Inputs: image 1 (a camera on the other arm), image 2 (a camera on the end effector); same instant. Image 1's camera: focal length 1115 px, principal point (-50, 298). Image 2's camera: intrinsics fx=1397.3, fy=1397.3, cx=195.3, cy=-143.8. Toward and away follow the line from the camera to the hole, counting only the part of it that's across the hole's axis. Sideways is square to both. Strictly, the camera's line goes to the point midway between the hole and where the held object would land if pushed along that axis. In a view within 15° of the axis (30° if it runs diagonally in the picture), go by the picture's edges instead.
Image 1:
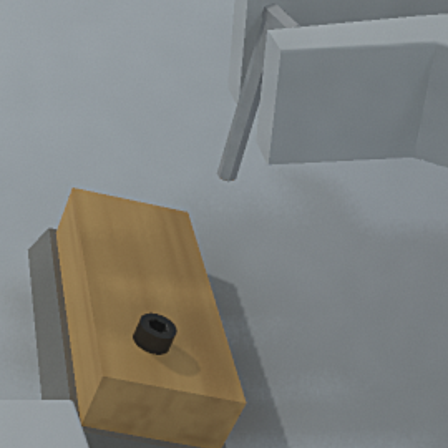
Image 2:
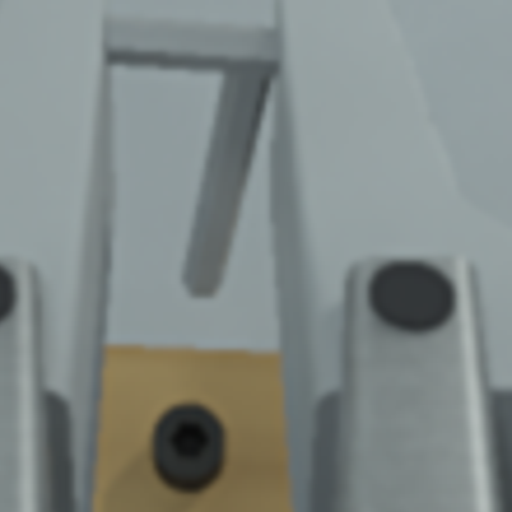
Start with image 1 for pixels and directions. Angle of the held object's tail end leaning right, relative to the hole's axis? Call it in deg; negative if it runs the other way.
-7

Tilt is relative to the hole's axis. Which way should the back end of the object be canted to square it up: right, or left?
It should be canted right.

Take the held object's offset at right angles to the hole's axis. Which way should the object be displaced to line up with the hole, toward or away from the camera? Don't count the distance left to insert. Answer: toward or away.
toward

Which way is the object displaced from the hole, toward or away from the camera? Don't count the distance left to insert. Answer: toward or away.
away

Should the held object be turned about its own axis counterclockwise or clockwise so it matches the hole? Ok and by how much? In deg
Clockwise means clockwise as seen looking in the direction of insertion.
Can't tell exactly from this view: probably between 29 degrees clockwise and 2 degrees counterclockwise. I'd look again from closer, or from another side.

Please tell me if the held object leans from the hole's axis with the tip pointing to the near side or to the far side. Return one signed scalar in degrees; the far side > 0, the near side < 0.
-4

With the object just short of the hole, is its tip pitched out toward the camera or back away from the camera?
Out toward the camera
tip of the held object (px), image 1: (225, 177)
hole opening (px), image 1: (158, 325)
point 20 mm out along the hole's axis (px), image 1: (195, 246)
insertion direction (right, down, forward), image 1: [-0.24, 0.77, 0.59]
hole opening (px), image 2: (188, 439)
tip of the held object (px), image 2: (201, 283)
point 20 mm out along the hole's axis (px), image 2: (188, 355)
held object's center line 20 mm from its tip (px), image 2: (233, 139)
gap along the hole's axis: 35.0 mm
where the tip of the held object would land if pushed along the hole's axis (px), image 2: (200, 443)
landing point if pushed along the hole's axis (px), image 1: (159, 322)

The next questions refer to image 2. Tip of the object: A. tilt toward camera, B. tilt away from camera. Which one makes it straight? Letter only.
B
